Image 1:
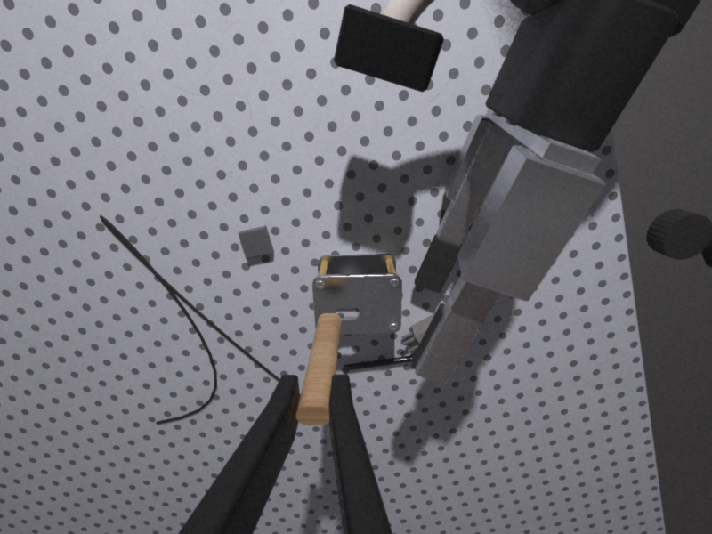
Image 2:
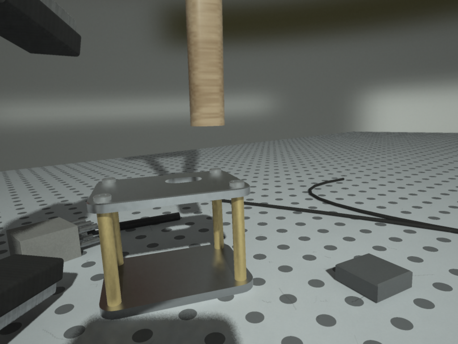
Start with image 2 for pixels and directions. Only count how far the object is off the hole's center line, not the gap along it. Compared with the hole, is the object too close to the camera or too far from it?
Too close
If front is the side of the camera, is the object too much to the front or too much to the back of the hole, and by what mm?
Too much to the front, 6 mm.
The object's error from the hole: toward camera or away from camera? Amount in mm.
Toward camera, 6 mm.
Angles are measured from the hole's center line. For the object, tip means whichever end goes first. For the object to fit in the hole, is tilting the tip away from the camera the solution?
No
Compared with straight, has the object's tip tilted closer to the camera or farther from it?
Farther from the camera.
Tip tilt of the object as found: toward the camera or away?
As found, the tip is tilted 2° away from the camera.
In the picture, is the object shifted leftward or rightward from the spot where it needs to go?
It's shifted rightward.
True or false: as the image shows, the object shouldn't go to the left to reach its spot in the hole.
False
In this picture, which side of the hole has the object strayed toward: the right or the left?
It has strayed toward the right.
